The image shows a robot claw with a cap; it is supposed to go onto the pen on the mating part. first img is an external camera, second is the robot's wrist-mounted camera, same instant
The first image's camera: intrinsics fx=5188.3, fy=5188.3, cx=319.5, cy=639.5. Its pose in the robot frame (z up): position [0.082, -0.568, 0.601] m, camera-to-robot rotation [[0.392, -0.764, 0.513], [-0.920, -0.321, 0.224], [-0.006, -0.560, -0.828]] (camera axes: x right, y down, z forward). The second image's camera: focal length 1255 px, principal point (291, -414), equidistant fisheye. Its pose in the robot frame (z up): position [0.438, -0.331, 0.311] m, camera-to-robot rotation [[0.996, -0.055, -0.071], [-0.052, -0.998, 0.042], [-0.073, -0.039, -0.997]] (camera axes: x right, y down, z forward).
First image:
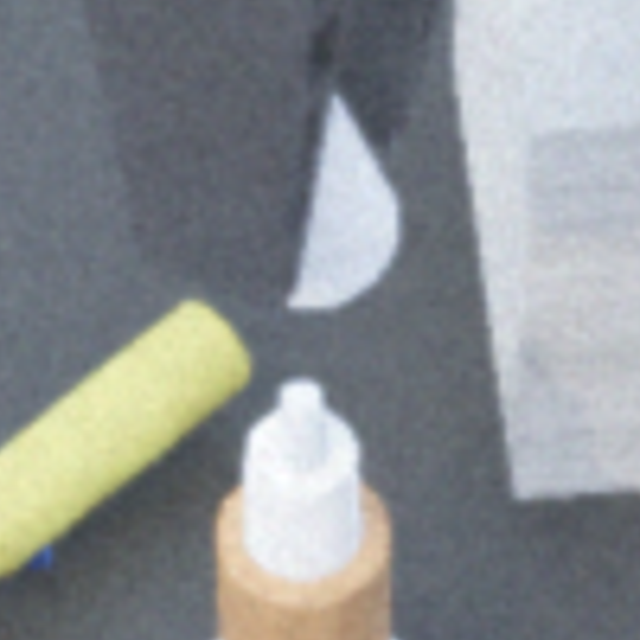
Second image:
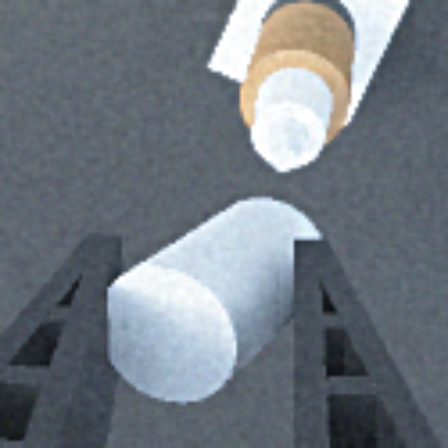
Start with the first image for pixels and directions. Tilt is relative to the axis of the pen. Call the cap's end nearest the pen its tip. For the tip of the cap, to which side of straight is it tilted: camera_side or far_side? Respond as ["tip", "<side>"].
["tip", "far_side"]
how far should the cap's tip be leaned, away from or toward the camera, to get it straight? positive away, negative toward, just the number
-11.0°
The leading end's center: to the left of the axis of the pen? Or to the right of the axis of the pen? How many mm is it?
2.2 mm right
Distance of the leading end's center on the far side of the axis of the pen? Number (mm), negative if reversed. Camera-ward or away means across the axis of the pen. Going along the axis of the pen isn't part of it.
-0.9
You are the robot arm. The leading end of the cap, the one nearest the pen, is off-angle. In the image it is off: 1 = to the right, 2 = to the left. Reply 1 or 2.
1
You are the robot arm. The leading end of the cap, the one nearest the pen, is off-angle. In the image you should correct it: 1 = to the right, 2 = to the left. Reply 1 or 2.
2
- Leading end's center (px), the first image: (317, 234)
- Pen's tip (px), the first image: (300, 396)
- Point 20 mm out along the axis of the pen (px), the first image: (299, 292)
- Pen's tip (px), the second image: (283, 159)
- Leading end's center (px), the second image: (267, 257)
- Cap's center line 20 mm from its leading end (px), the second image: (212, 300)
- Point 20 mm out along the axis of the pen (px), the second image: (272, 209)
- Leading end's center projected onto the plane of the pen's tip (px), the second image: (284, 171)
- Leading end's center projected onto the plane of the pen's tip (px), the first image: (319, 402)
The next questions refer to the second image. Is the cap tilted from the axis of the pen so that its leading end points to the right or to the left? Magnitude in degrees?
17.6 degrees right
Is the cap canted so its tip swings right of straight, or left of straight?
Right
